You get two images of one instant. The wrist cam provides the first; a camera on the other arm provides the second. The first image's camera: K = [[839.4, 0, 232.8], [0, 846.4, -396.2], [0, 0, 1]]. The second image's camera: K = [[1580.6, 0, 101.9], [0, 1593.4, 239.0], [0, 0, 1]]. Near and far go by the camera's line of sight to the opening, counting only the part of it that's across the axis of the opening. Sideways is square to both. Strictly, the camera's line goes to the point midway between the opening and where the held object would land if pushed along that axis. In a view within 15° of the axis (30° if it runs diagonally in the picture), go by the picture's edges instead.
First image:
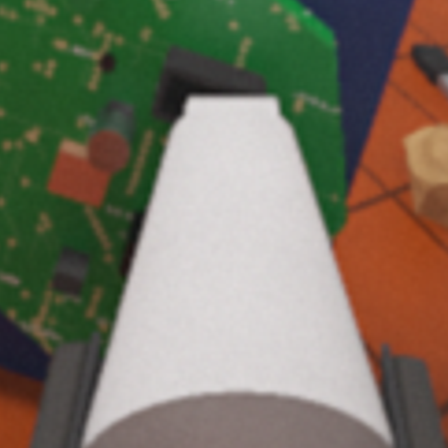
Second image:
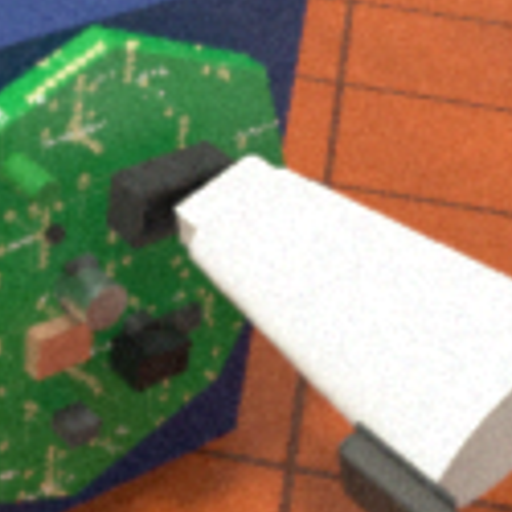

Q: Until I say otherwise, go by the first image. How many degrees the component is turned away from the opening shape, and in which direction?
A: 17° counterclockwise
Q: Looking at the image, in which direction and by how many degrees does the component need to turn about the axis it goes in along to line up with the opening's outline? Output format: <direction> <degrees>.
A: clockwise 17
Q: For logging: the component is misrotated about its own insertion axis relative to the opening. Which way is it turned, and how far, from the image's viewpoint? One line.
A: counterclockwise 17 degrees
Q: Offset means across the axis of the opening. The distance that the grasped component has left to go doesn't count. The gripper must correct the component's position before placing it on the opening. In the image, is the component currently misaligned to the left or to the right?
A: To the right
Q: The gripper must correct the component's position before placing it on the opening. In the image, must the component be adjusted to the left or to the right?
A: To the left
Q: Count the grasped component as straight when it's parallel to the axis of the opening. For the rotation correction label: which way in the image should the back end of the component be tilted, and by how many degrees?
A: Left, 3°
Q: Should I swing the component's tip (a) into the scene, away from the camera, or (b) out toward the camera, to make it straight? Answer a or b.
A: a
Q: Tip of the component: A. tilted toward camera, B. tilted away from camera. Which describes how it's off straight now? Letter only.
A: A
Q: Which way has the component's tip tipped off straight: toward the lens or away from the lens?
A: Toward the lens, by 2°.
